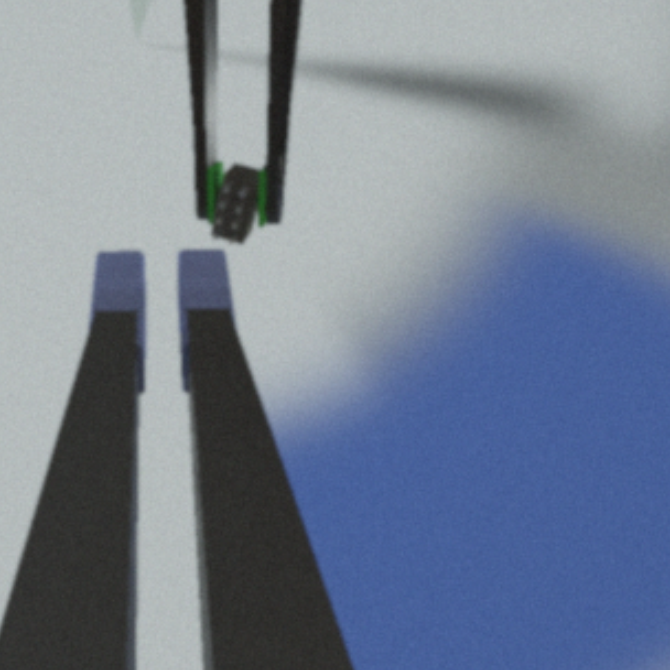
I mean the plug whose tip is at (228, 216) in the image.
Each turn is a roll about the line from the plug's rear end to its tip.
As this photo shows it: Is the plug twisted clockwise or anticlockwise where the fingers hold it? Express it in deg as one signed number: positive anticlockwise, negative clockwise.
-12.6

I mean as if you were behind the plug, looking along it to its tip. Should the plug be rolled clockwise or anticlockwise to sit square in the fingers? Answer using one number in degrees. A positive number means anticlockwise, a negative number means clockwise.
-12.6
